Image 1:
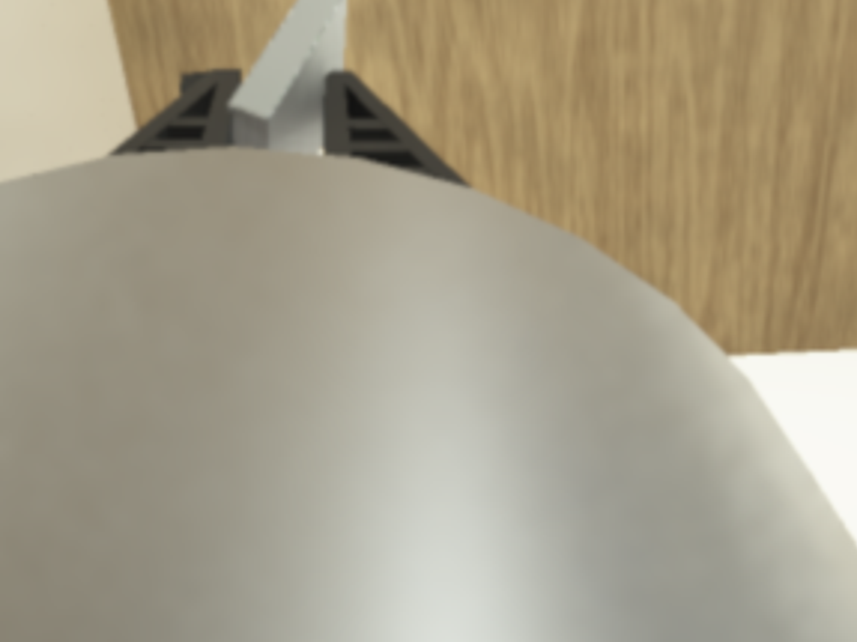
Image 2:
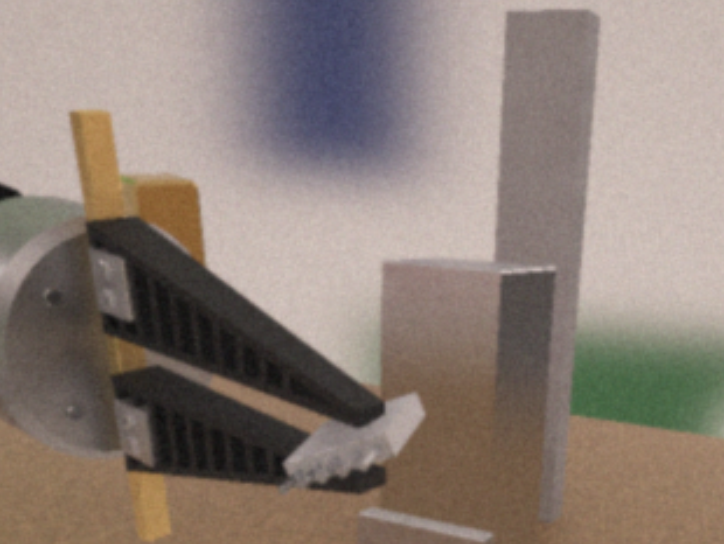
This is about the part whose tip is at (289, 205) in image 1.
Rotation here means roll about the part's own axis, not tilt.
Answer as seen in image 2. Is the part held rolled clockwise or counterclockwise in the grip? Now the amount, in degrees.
Counterclockwise, 24 degrees
